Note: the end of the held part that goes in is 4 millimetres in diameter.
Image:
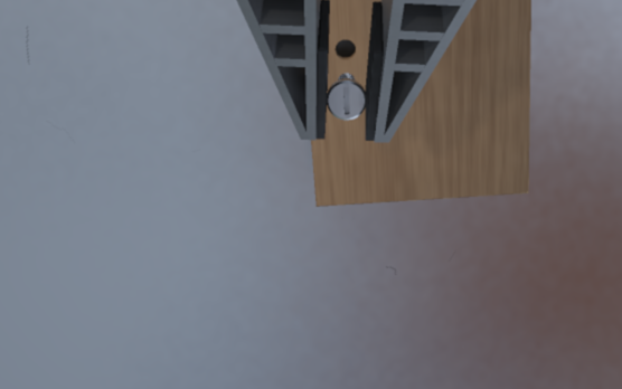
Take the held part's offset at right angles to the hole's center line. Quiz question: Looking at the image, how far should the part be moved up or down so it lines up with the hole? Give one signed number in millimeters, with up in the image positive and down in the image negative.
+2.4 mm

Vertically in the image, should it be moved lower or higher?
Higher

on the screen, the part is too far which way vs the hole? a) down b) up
a

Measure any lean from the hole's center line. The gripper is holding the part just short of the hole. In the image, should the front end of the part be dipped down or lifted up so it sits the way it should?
up

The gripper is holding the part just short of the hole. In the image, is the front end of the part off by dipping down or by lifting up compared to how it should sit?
down
